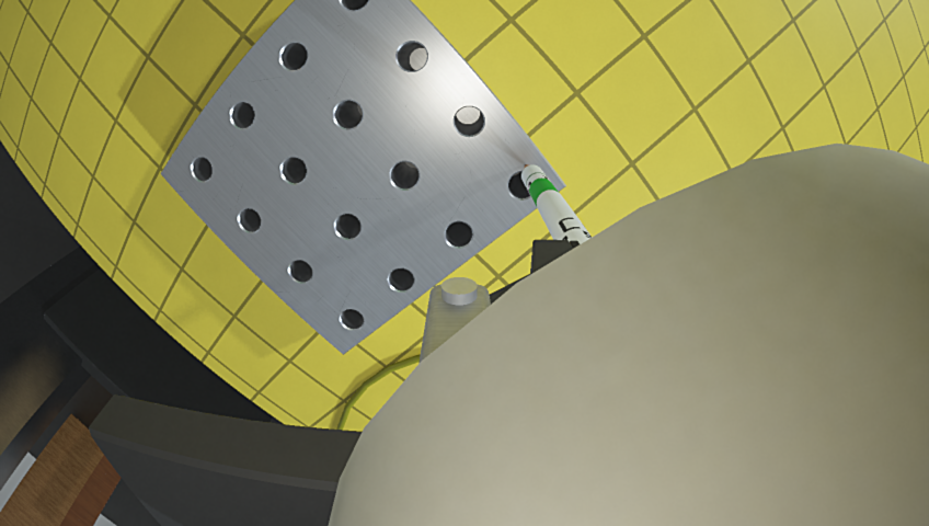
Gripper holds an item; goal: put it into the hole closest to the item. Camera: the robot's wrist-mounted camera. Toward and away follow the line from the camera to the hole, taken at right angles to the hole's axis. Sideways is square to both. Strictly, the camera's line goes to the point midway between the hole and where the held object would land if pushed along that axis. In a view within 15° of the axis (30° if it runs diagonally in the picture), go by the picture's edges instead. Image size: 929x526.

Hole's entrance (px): [522, 185]
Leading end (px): [525, 165]
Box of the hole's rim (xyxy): [508, 171, 536, 199]
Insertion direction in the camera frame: [0.00, -0.44, 0.90]
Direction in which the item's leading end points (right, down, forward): [0.00, -0.44, 0.90]
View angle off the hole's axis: 17.2°
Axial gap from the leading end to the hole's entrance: 0.2 mm
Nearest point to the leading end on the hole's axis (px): [522, 185]
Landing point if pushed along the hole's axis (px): [525, 165]

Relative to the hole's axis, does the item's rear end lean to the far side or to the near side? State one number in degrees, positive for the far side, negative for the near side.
0.0

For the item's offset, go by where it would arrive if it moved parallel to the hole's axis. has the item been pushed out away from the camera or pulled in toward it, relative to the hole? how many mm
pulled in toward the camera, 6.9 mm

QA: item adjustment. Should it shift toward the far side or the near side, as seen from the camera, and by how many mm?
Far side, 6.9 mm
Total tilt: 0.1°
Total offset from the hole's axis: 8.6 mm
